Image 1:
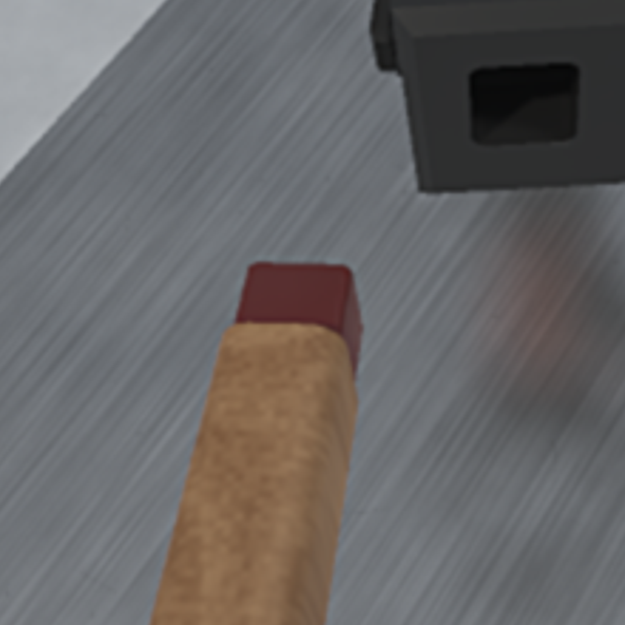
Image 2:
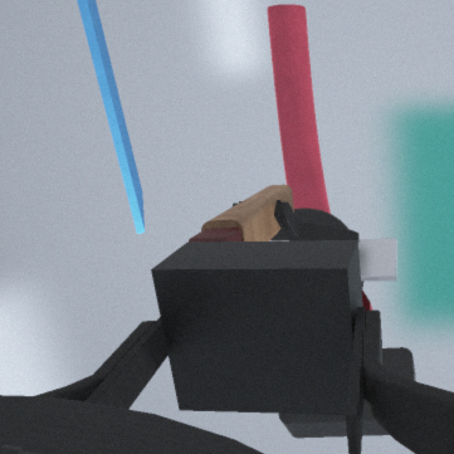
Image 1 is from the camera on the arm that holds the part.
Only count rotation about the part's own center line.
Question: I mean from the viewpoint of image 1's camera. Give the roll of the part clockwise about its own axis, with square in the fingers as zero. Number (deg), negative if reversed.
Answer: 1

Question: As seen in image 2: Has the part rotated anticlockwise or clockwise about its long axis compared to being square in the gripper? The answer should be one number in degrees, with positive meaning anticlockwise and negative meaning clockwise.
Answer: 1

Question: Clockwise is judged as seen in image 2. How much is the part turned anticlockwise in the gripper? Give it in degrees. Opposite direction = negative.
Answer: 1
